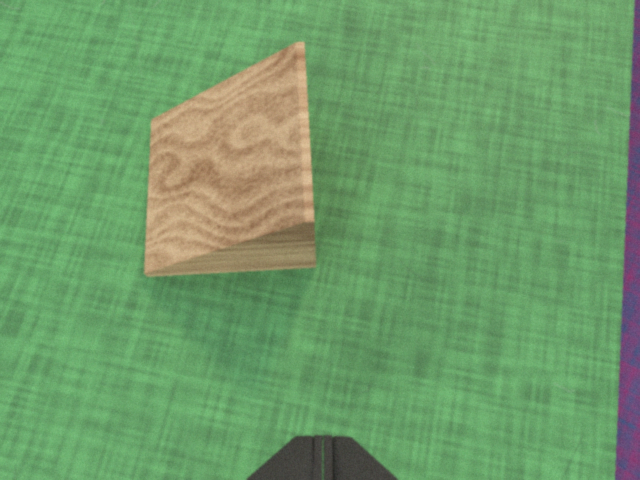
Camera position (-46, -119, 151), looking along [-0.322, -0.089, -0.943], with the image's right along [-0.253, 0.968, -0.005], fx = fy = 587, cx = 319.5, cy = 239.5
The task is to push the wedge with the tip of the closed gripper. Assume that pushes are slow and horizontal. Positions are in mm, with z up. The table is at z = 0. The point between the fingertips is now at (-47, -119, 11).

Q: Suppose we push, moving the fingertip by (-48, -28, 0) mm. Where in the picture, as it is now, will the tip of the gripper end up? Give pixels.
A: (264, 221)

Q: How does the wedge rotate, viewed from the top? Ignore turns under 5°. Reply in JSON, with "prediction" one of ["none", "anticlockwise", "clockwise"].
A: {"prediction": "none"}

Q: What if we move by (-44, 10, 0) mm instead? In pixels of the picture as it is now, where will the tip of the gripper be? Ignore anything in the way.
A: (407, 274)

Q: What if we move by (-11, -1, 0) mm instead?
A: (332, 395)
